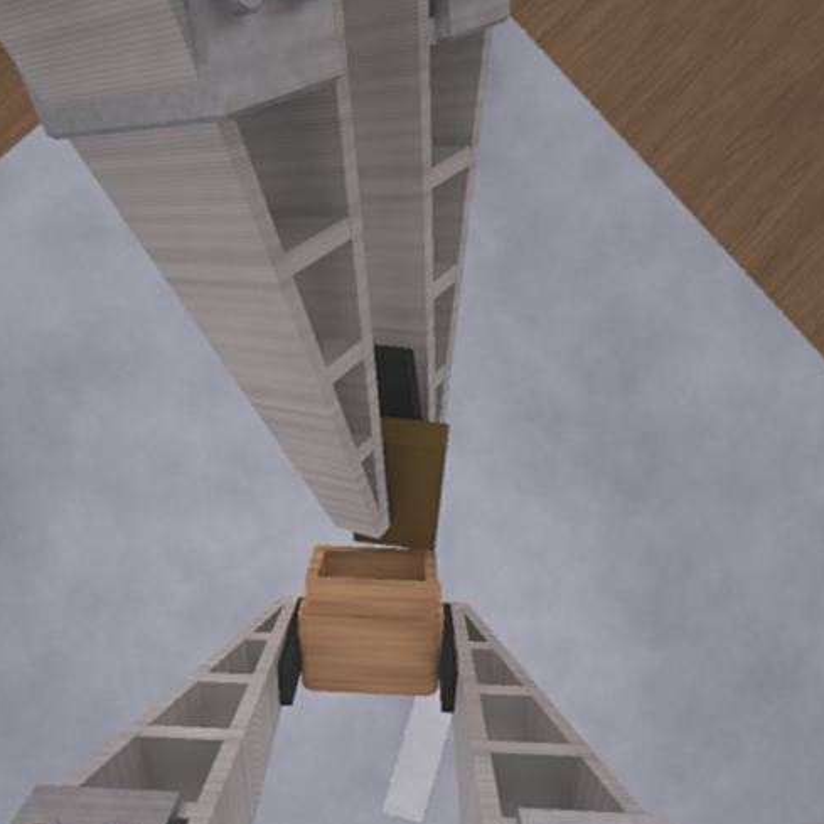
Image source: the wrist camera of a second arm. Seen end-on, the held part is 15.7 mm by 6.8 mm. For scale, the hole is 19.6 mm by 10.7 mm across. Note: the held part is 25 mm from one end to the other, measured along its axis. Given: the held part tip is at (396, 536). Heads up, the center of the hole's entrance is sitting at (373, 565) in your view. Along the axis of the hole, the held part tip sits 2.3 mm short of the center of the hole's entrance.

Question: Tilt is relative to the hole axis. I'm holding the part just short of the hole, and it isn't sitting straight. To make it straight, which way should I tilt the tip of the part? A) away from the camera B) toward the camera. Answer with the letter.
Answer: B
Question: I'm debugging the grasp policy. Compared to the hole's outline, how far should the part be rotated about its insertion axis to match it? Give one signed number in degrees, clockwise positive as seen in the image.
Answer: -6°
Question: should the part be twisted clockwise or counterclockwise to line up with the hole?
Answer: counterclockwise
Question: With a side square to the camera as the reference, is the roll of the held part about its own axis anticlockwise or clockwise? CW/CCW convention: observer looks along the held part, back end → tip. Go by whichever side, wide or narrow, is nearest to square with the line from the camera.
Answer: Clockwise
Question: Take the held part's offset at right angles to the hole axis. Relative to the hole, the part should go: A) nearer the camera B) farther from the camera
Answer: A
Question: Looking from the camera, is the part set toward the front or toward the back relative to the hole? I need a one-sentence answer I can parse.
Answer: It is set toward the back.
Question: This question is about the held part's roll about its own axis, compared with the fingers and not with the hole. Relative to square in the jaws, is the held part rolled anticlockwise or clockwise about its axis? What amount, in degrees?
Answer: 23 degrees anticlockwise
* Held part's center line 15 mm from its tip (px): (398, 477)
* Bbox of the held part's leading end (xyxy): [358, 523, 433, 550]
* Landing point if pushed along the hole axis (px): (395, 547)
